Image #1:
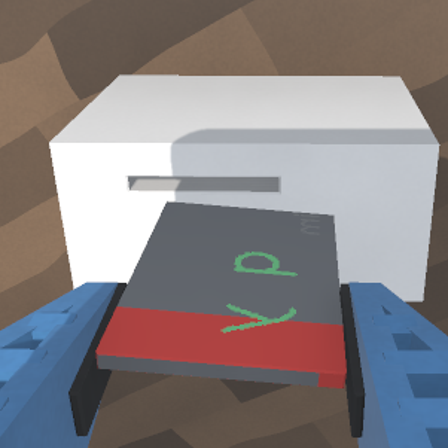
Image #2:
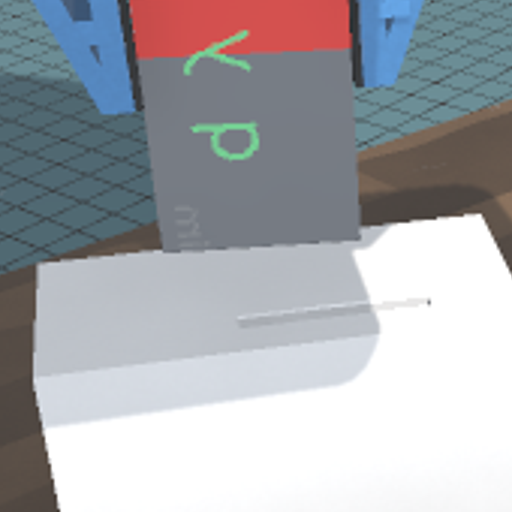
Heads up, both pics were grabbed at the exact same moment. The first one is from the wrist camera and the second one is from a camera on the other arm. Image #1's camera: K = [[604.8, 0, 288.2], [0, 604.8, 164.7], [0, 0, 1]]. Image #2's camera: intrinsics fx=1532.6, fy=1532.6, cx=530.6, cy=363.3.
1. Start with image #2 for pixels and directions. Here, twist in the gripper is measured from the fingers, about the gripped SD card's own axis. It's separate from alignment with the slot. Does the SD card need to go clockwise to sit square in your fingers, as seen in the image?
No
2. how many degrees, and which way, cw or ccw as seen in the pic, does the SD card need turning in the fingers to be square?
5° ccw
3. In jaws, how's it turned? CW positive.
+5°
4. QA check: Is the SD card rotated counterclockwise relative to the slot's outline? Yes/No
No
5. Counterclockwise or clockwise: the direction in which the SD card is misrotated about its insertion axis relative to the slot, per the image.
clockwise
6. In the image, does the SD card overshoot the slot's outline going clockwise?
Yes.
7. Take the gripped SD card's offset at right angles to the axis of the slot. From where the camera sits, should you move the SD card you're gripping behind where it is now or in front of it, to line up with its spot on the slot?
Behind
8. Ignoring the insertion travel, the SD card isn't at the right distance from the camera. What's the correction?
Move it farther from the camera.
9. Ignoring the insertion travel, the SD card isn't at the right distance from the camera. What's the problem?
It's too close to the camera.
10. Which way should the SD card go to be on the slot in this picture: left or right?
right
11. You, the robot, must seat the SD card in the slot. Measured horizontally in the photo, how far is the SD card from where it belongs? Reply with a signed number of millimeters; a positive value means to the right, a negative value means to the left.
-8 mm
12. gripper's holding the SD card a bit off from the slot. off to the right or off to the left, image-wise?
to the left
